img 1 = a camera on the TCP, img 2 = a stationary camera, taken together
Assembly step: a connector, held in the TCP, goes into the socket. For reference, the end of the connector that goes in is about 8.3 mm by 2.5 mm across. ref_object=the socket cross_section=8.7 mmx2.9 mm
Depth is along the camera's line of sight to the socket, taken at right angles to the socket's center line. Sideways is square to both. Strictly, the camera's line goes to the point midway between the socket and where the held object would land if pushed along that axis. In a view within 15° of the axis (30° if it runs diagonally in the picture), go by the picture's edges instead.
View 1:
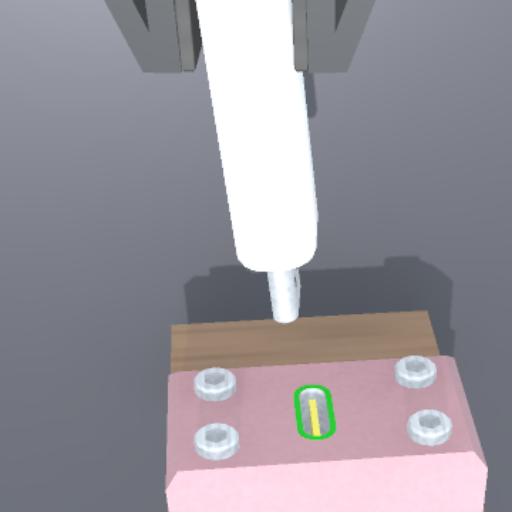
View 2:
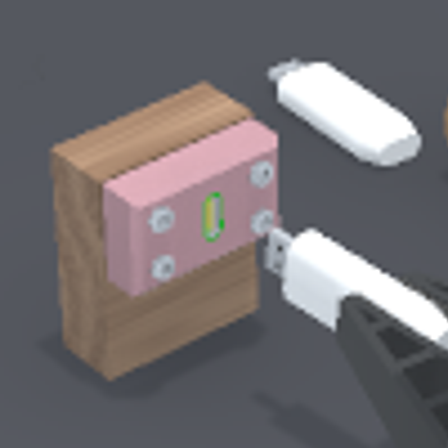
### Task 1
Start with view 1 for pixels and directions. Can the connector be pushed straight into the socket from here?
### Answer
No. Swing the connector's back end 4.5° right and 2.4° to the near side, pivoting on its tip. Twist it 6.0° counterclockwise, as seen from its back end. Move the connector 2.4 mm right. Then slide it straight in.

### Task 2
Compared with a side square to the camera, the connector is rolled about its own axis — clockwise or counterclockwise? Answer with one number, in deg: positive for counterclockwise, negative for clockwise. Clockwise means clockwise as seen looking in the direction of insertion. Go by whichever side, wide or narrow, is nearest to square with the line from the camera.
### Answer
-6.3
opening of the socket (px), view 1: (314, 411)
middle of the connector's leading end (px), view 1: (287, 303)
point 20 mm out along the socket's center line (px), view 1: (309, 246)
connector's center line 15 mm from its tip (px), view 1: (268, 159)
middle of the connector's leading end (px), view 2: (271, 247)
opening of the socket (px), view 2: (213, 216)
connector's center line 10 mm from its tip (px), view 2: (311, 272)
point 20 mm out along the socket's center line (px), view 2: (285, 265)
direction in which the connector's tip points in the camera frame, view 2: [-0.64, -0.45, 0.62]
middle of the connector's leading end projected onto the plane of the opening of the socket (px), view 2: (223, 214)
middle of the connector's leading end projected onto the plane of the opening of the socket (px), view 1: (292, 409)
